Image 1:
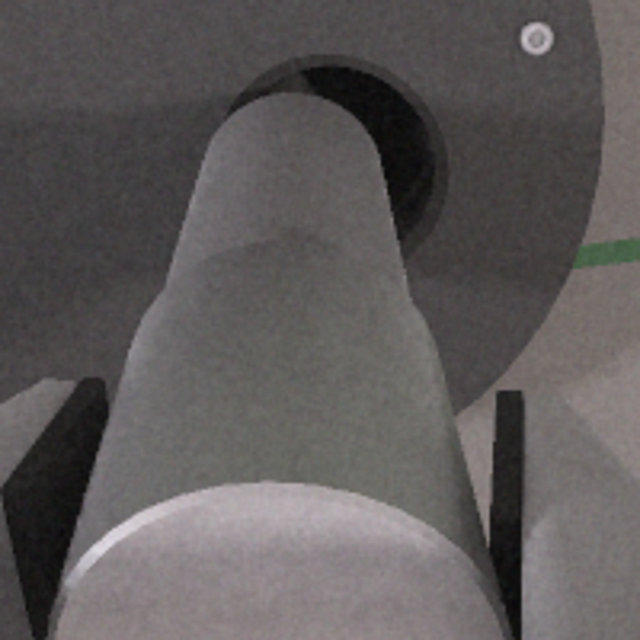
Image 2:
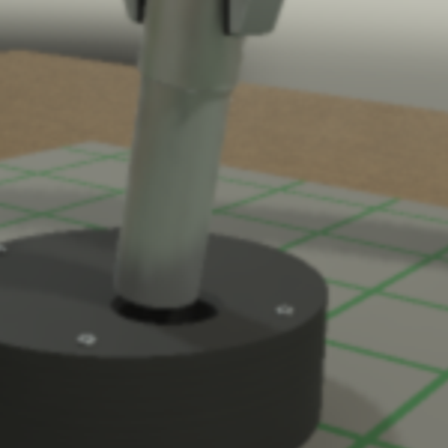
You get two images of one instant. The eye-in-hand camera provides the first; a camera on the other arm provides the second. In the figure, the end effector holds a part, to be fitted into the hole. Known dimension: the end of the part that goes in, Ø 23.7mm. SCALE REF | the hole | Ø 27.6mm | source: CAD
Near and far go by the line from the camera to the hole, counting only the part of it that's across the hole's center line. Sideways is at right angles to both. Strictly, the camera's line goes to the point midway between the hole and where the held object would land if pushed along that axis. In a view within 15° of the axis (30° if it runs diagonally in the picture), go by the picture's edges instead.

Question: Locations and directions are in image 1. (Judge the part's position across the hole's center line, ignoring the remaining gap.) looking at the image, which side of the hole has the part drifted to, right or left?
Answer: left
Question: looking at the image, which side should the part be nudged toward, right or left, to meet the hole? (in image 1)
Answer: right
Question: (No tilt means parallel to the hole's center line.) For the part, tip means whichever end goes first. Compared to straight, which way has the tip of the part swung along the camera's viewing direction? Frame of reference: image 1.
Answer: Away from the camera
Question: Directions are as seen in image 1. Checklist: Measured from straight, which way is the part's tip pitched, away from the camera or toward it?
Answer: The tip is pitched 5° away from the camera.
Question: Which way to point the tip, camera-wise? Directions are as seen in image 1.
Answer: Toward the camera.
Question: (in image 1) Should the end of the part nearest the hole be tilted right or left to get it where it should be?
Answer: right
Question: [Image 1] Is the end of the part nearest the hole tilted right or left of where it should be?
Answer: left
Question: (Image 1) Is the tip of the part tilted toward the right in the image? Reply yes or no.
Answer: no
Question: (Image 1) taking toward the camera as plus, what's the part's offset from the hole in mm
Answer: -2.7 mm
